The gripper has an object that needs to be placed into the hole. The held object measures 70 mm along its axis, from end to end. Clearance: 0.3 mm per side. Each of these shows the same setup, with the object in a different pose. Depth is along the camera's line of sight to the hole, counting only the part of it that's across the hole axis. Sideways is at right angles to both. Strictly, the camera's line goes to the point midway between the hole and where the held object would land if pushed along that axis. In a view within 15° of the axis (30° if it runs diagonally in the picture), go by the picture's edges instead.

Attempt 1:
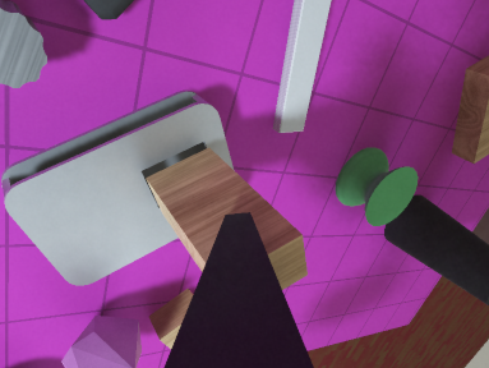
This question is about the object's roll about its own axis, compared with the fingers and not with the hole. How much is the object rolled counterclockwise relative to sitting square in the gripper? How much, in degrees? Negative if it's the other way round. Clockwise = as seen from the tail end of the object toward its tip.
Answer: +6
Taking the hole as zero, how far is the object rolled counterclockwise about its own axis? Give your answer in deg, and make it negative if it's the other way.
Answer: 0
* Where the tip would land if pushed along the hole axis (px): (180, 175)

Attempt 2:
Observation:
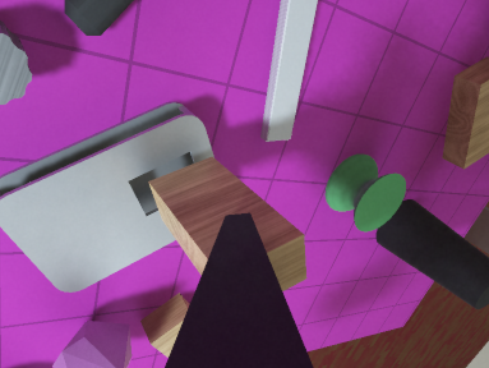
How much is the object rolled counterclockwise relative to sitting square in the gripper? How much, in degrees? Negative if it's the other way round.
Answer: +1
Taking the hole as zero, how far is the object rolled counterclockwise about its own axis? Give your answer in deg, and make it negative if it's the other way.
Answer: -5
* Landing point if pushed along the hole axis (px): (178, 178)

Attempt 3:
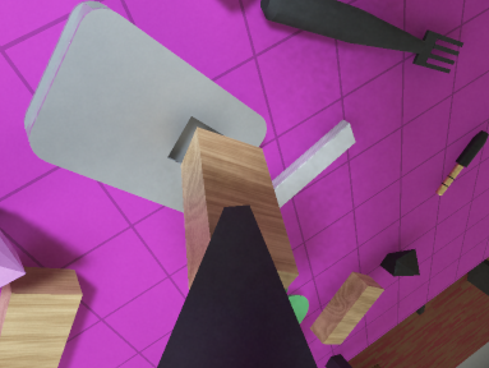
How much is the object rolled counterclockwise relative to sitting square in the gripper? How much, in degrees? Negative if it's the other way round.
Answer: -31
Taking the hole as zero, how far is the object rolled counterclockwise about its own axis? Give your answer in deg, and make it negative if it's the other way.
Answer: +16
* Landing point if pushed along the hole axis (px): (208, 145)

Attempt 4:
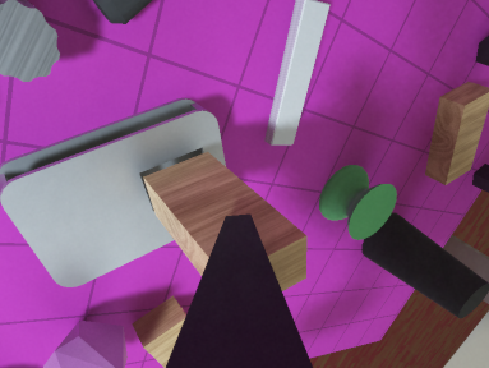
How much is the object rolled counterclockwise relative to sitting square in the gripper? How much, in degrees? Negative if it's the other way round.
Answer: 0
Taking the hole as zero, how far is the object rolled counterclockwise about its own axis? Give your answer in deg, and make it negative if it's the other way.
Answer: -1
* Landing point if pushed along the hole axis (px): (174, 176)

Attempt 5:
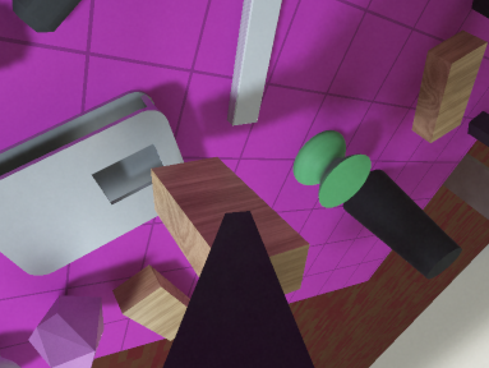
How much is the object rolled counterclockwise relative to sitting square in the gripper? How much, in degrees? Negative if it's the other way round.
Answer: -11
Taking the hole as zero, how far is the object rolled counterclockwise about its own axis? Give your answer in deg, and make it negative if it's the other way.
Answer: -20
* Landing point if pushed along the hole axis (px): (166, 155)

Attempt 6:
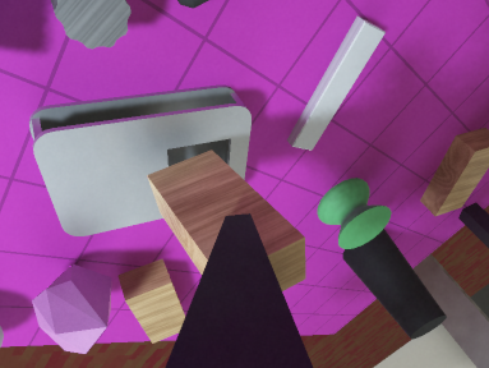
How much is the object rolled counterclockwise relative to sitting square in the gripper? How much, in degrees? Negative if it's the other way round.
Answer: +2
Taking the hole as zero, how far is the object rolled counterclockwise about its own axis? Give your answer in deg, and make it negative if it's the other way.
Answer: +9
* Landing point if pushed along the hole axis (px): (175, 162)

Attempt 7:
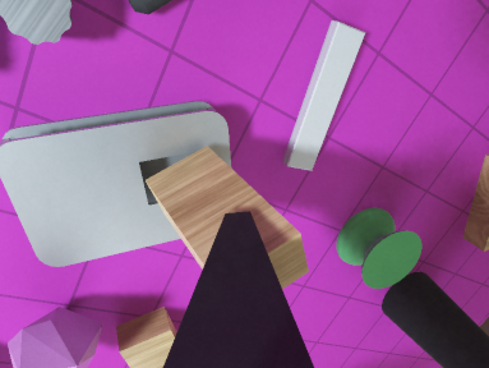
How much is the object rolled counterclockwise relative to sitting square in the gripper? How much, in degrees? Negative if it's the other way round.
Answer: +10
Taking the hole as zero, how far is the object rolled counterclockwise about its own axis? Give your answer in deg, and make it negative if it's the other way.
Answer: +16
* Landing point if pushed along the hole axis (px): (183, 176)

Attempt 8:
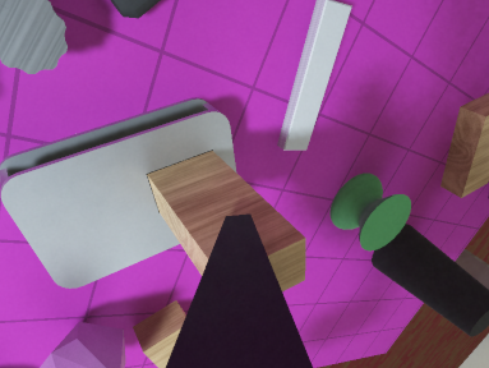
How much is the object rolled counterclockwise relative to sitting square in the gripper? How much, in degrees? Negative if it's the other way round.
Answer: 0
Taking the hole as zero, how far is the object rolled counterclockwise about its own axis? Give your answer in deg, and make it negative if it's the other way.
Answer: 0
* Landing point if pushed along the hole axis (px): (185, 182)
